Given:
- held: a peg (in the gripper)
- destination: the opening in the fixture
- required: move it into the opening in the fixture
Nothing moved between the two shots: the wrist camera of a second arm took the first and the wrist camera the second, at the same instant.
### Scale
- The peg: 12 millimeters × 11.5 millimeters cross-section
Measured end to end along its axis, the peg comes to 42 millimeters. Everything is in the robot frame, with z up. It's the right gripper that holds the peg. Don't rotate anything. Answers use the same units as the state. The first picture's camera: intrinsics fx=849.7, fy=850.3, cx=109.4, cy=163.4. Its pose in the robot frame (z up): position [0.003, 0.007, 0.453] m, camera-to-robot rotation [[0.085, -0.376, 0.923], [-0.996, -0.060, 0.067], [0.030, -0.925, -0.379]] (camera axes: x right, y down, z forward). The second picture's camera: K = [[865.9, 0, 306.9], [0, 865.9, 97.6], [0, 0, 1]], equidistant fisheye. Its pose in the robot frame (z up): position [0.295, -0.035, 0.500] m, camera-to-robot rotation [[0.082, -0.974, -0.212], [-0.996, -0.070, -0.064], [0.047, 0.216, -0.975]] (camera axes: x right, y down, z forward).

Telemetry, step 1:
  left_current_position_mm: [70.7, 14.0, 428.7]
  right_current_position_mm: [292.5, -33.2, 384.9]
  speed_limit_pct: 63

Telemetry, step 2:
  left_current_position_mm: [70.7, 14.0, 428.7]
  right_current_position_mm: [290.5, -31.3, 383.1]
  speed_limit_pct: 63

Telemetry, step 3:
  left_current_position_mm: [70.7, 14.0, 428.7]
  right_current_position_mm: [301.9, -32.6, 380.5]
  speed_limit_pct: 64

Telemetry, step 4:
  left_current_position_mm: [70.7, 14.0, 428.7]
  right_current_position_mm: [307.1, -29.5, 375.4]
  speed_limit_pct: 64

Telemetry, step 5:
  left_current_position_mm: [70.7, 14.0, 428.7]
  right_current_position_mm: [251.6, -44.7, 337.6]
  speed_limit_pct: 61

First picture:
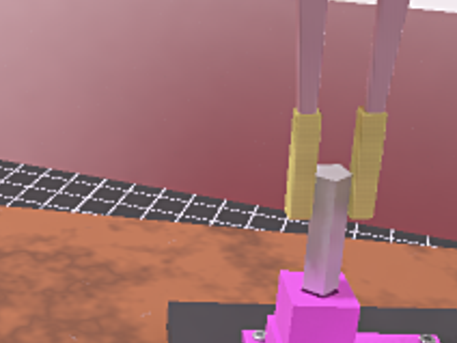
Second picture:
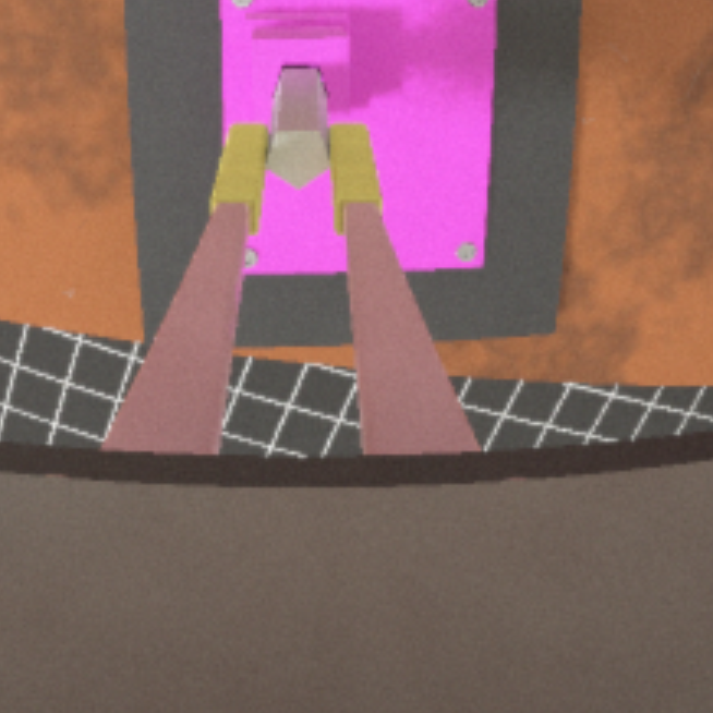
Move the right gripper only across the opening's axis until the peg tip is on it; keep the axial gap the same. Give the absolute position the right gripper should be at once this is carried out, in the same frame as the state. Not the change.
[251.9, -44.9, 337.6]
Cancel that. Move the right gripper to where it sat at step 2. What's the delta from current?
[38.9, 13.4, 45.5]
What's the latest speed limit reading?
61%
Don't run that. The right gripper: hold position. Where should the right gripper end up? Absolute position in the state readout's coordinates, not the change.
[251.6, -44.7, 337.6]
